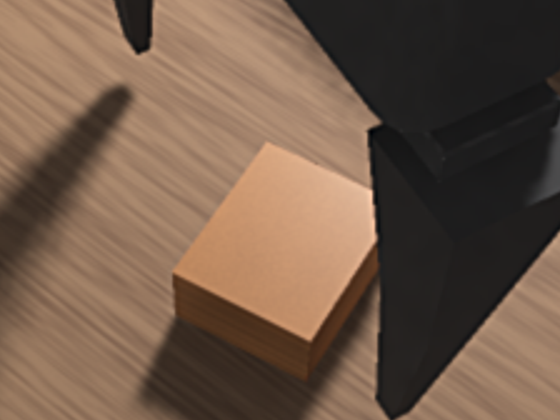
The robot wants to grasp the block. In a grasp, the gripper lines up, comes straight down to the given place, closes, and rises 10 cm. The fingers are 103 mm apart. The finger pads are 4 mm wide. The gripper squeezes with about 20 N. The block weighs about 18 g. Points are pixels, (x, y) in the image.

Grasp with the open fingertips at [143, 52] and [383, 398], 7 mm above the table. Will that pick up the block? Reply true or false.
true
